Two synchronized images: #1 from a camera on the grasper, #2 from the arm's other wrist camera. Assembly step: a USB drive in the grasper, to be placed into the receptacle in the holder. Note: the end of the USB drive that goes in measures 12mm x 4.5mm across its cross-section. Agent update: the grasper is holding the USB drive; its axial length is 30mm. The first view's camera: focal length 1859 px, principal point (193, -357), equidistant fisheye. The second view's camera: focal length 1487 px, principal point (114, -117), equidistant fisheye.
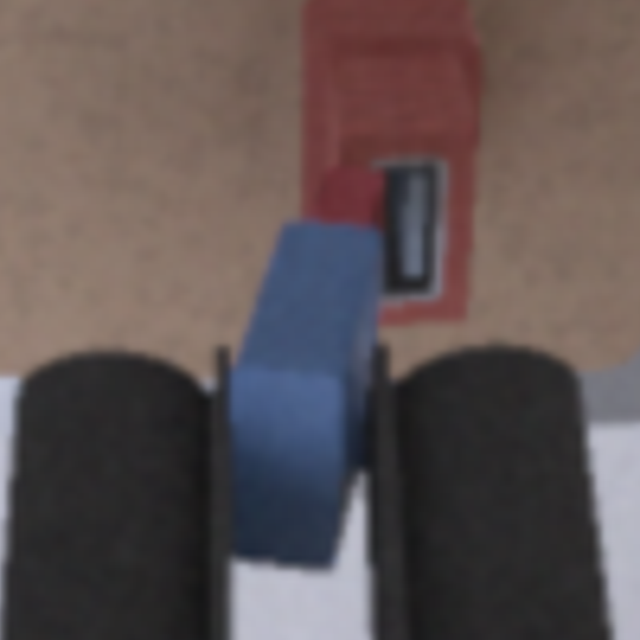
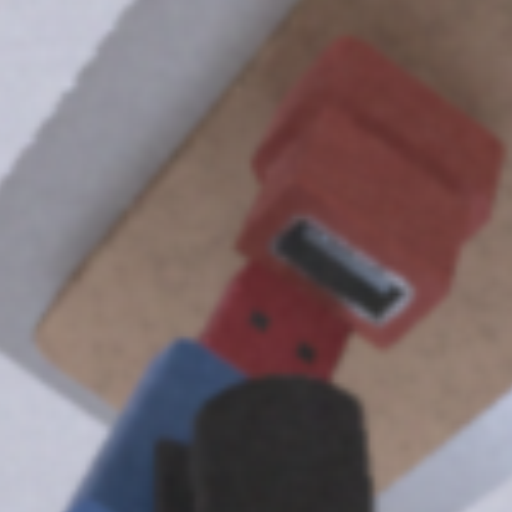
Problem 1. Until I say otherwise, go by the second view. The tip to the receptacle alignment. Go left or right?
right
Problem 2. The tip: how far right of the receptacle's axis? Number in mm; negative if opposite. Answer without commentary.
-3
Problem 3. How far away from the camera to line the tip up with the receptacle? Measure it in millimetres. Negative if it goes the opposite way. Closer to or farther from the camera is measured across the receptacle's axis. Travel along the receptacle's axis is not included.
-3
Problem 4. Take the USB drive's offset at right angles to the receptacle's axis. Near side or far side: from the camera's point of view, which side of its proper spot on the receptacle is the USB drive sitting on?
Far side
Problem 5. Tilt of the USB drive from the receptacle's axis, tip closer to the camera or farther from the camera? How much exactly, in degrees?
11.2° closer
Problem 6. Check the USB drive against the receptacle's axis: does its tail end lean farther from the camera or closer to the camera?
farther
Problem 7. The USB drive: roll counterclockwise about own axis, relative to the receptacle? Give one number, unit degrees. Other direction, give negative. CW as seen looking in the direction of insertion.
0.0
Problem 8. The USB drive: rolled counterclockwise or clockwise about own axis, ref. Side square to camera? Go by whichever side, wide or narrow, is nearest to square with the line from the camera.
clockwise
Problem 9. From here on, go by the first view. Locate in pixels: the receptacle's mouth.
(405, 231)
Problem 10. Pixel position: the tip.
(354, 231)
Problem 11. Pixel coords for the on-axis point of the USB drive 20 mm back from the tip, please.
(311, 382)
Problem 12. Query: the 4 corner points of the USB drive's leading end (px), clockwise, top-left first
(326, 163), (385, 168), (380, 296), (323, 291)
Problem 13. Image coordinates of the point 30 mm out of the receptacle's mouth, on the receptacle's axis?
(442, 470)
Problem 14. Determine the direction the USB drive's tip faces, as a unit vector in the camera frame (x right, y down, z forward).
[0.22, -0.25, 0.94]
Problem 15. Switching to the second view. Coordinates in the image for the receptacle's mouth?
(340, 270)
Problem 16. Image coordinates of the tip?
(293, 301)
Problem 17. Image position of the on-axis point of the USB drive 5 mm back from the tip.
(274, 340)
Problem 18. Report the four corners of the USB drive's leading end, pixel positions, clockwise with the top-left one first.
(231, 275), (253, 255), (357, 327), (332, 345)
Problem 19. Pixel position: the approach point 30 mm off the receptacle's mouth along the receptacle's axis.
(249, 503)
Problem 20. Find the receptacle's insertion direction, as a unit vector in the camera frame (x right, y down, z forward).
[0.35, -0.41, 0.84]
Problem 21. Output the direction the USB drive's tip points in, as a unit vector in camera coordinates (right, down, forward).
[0.44, -0.55, 0.72]
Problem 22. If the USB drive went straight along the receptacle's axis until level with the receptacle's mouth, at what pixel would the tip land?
(300, 284)
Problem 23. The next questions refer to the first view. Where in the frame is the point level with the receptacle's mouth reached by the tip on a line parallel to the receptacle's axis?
(352, 214)
